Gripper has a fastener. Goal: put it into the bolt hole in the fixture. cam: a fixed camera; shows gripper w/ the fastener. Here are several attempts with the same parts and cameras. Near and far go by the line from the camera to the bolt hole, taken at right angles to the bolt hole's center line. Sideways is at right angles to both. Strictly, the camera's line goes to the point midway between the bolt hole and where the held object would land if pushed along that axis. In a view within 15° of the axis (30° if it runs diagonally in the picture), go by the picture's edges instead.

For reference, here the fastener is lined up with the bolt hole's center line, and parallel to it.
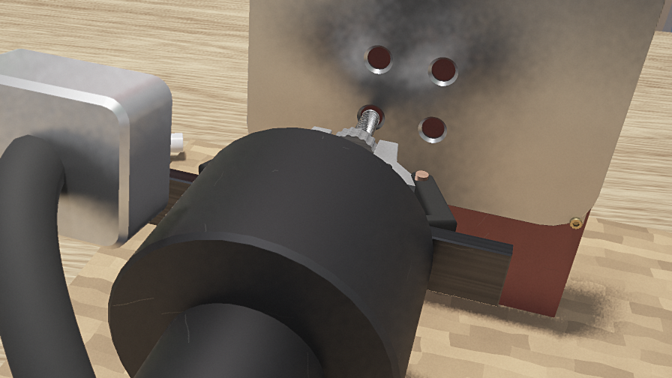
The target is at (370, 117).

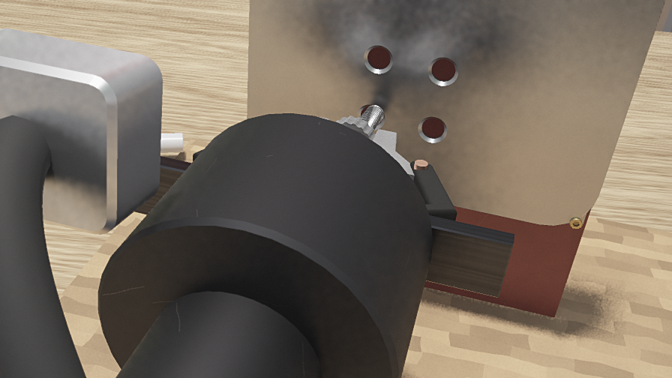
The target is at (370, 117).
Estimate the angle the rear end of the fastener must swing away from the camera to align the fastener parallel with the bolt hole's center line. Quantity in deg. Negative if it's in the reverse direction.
2
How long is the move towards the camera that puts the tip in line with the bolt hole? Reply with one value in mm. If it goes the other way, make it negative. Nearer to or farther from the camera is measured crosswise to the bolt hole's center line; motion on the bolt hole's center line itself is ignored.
-4

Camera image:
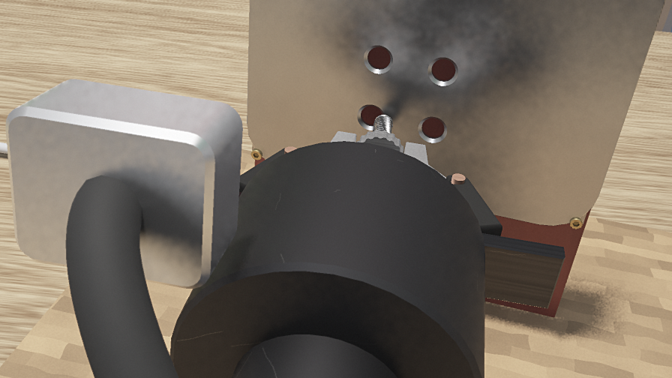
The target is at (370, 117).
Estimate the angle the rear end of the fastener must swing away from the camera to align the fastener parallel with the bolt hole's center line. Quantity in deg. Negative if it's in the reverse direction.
6

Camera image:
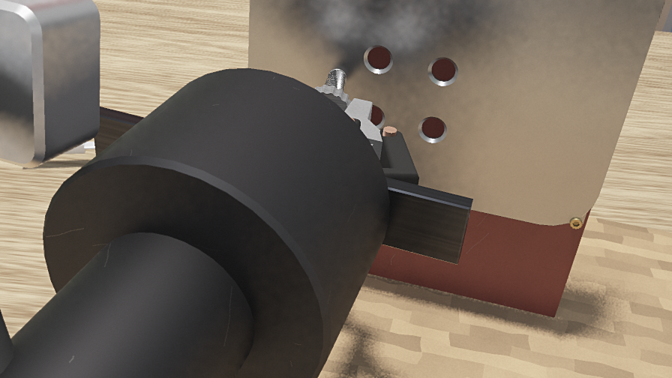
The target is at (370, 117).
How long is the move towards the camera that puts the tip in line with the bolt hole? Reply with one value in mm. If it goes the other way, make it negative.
-9

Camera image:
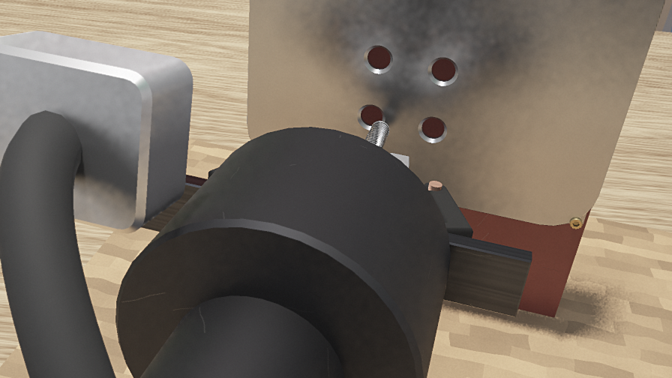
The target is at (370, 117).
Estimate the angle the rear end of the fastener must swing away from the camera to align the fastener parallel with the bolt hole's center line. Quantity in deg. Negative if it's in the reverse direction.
-1

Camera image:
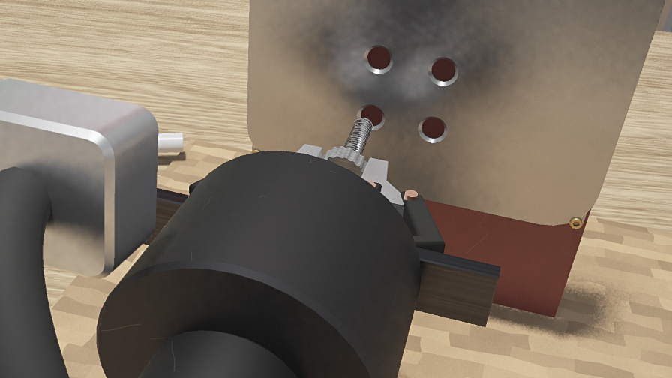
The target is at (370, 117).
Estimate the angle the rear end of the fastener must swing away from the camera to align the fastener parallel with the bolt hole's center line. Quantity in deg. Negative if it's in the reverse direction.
-9
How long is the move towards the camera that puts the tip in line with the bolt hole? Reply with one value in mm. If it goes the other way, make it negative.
3

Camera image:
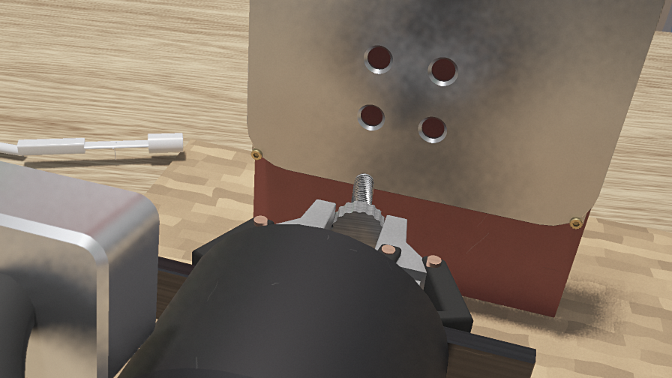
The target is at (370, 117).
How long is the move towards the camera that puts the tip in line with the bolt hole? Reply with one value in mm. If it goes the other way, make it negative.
11

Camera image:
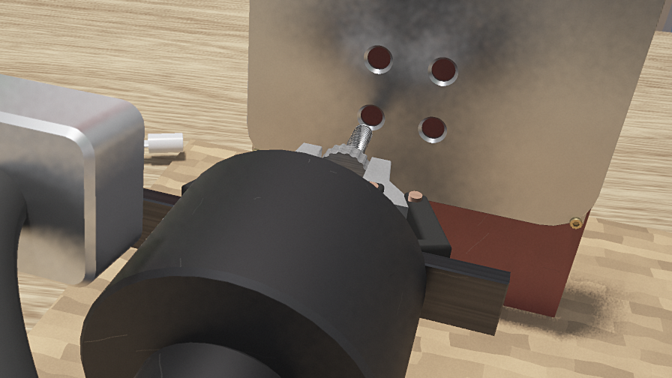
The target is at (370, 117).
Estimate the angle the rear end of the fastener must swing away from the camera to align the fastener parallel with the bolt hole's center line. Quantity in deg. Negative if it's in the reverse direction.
0
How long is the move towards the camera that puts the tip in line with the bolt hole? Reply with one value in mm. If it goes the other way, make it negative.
0
